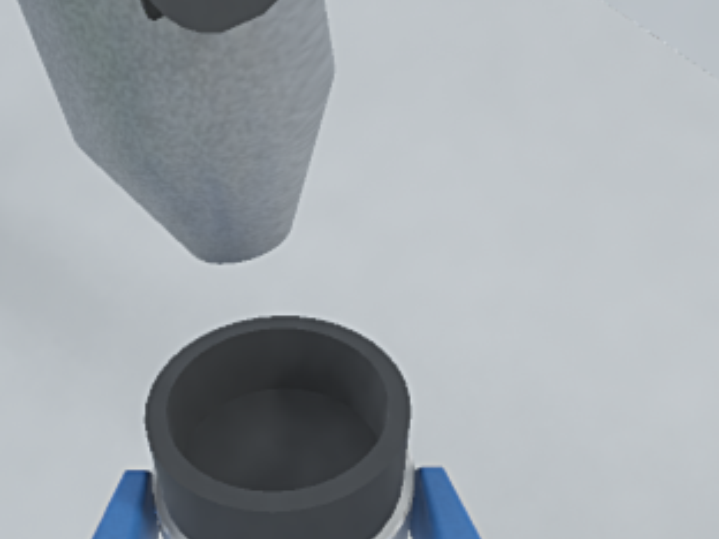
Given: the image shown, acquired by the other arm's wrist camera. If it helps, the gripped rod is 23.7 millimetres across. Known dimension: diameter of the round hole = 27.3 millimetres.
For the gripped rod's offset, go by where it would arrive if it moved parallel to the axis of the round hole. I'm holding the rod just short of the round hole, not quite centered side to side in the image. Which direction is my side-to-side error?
Leftward.
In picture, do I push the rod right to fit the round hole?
Yes
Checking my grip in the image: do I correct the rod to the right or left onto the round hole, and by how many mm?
Right, 2 mm
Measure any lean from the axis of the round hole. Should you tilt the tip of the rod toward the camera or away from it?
away
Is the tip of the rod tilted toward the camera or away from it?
toward
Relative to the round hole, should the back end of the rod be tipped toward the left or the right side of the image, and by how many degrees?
Toward the right side, 9 degrees
